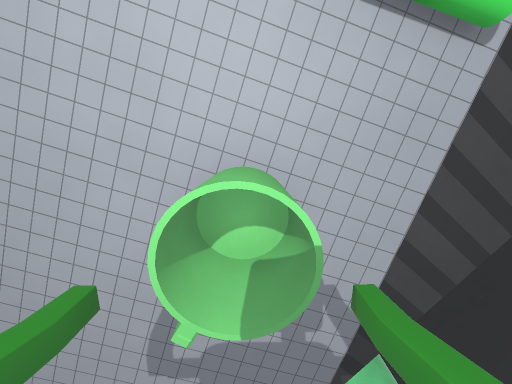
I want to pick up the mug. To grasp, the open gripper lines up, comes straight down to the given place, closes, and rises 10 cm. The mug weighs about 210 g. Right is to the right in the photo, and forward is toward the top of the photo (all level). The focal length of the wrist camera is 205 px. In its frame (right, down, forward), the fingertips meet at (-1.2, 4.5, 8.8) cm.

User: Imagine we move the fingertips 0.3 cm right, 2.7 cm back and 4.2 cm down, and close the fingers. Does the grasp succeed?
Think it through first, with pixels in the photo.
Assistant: Open fingertips: (156, 288) and (321, 287)
Their height above the table: 4.9 cm
Way in: clear.
The fingers overlap it by 3.1 cm from their tips.
Width at the pads: 6.1 cm
Once gripped, the pads press on it head-on.
Weight: about 210 g
Center of mass: (237, 237), 3.0 cm horizontally from the middle of where it's gripped
The pads can hold that.
Answer: Yes

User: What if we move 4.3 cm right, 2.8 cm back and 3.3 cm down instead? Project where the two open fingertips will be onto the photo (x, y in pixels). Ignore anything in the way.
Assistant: (215, 298) and (389, 297)

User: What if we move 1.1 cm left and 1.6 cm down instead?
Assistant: (99, 275) and (315, 274)
